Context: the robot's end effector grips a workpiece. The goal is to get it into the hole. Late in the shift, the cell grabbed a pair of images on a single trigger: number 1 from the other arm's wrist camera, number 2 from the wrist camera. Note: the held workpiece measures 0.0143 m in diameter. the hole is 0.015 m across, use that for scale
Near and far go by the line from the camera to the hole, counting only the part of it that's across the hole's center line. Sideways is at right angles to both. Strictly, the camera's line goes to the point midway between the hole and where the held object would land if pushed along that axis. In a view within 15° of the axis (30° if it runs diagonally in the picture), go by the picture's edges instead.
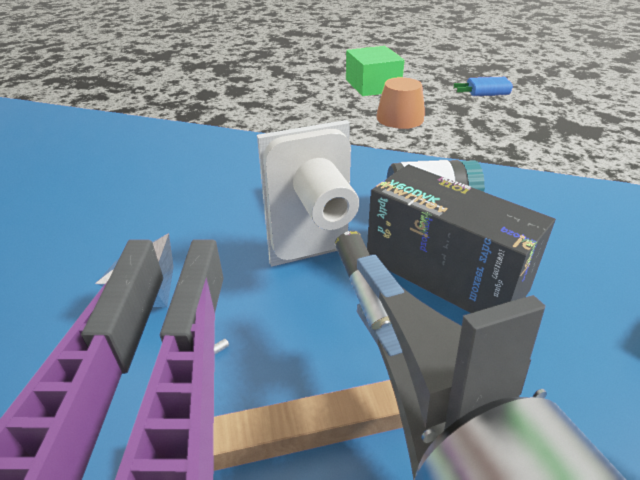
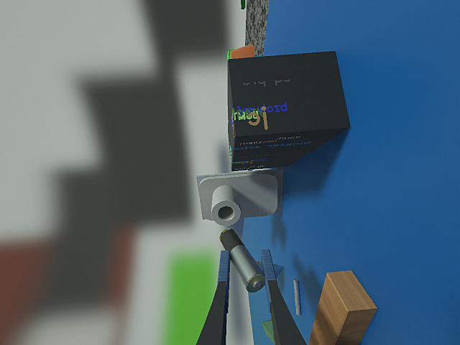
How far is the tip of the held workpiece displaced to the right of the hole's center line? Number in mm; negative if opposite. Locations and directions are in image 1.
-3.9
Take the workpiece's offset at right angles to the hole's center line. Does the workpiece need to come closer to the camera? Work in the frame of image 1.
No.
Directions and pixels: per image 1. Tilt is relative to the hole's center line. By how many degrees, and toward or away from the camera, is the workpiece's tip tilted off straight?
17.0 degrees, toward the camera.
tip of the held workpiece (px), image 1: (346, 238)
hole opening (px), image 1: (335, 209)
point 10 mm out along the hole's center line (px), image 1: (342, 218)
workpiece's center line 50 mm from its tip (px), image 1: (384, 322)
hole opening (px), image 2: (226, 213)
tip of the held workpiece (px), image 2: (227, 235)
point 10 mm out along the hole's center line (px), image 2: (226, 219)
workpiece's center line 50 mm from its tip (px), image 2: (256, 283)
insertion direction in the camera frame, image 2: [-0.04, -0.35, 0.94]
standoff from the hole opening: 27.4 mm
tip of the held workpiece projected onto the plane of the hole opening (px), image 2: (226, 217)
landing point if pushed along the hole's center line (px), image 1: (328, 210)
